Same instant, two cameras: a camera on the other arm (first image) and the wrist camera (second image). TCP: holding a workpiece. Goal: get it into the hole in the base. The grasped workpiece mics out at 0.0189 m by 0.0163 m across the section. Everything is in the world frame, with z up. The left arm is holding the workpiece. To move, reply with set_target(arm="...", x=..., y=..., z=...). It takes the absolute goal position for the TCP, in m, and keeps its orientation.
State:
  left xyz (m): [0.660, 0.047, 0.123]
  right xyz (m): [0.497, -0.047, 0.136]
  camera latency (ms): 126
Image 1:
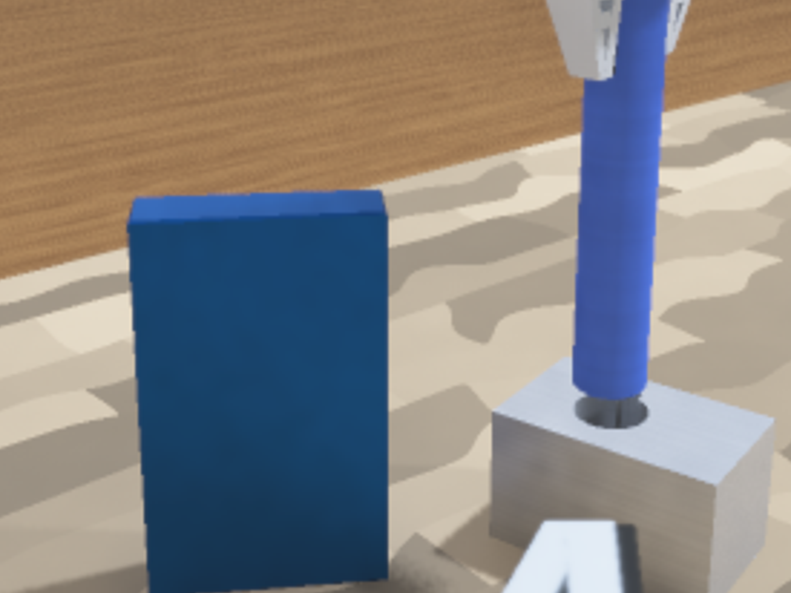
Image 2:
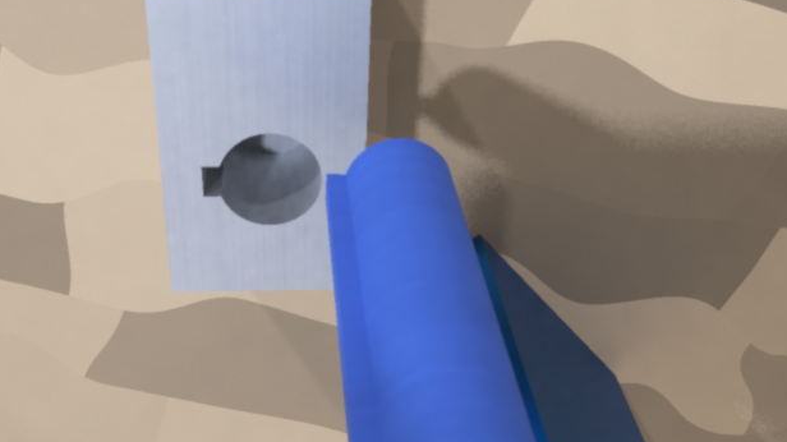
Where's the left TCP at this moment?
[0.660, 0.047, 0.123]
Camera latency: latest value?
126 ms
